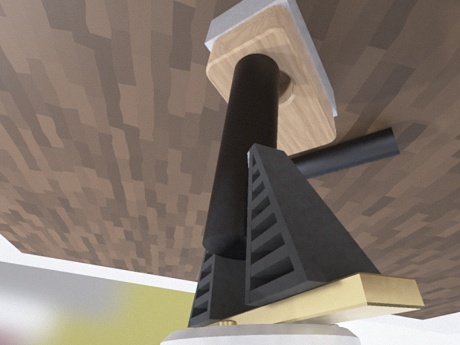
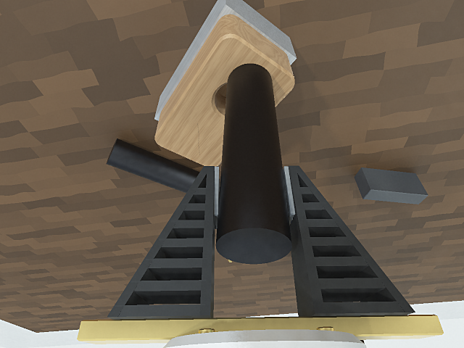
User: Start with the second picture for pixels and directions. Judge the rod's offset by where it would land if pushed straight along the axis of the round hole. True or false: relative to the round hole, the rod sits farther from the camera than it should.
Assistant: False
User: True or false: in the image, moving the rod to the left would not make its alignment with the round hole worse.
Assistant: True
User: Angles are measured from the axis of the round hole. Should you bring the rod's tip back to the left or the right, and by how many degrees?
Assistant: The left, 3°
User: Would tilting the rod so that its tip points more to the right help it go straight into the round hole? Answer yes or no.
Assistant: no
